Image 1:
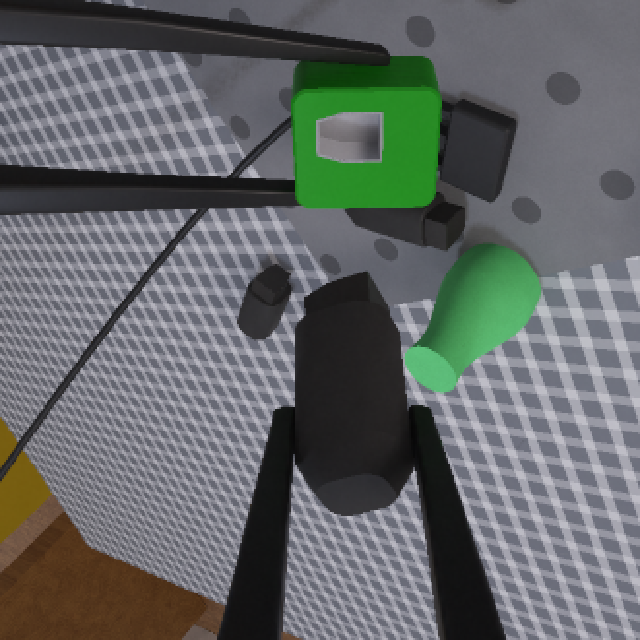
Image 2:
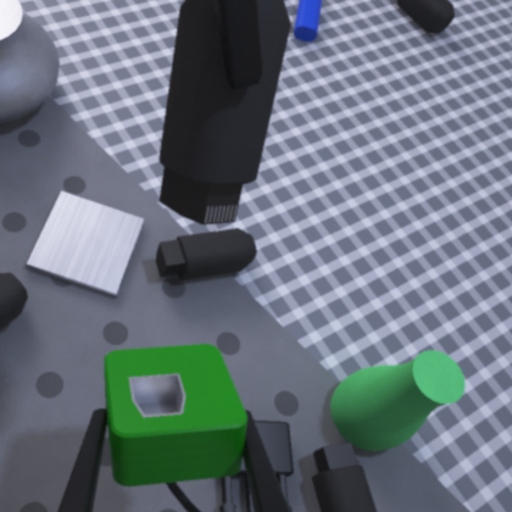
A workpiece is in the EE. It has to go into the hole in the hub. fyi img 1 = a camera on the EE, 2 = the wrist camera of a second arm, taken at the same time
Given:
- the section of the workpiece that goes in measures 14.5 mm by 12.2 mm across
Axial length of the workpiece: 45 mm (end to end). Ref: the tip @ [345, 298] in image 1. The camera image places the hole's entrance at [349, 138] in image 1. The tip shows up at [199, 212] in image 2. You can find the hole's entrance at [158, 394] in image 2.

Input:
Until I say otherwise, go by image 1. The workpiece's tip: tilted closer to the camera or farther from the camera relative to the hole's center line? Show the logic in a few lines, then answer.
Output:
Tip at [345, 298]
30 mm back along its center line: [352, 421]
If it were straight, that would be at [348, 408]
The difference has a component of 14.0 px farther from the camera
At about 3.82 px/mm, that's 14.0 / 3.82 = 3.7 mm
Its rear end leans asin(3.7 / 30) = 7° that way, so its tip points closer to the camera
Answer: Closer
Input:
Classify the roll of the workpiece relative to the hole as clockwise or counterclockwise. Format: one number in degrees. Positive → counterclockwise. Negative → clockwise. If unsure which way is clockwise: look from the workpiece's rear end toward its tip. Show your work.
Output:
Across its tip, its midline runs from [313, 308] to [378, 288]
Matched to the hole, that would run from [310, 299] to [380, 297]
So it's rolled about 22° counterclockwise
Answer: 22
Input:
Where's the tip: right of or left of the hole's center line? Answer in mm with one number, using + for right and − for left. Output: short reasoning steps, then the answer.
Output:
Tip at [345, 298], hole at [349, 138]
Gap along the axis ≈ 52.0 mm
Pushed straight in, it lands at [342, 164]
Its miss has a component of 8.1 px left
Scale that way ≈ 4.0 px/mm
Offset = 8.1 / 4.0 = 2.0 mm
Answer: -2.0
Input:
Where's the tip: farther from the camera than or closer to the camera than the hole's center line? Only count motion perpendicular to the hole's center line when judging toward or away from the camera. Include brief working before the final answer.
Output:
Image 1: tip at [345, 298], hole at [349, 138]
Image 2: tip at [199, 212], hole at [158, 394]
Let g be the gap along the axis, d the offset away from image 1's camera, and s the offset to the right in image 1
s ≈ -2.0 mm
In image 1 it looks 32.7 mm out along the axis: 0.5 g + 0.86 d + 0.01 s = 32.7
In image 2 it looks 39.5 mm out along the axis: 0.77 g + 0.12 d + 0.63 s = 39.5
Solving: g = 51.7 mm, d = 8.0 mm
Answer: Farther
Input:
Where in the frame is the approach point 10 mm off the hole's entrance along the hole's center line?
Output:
[350, 159]
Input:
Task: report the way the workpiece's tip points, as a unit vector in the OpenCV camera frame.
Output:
[-0.01, -0.68, 0.73]
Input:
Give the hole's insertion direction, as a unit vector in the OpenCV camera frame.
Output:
[0.02, -0.59, 0.81]
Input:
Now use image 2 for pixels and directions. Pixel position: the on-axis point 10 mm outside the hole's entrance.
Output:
[159, 364]
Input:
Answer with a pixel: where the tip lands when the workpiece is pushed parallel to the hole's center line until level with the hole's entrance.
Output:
[188, 396]
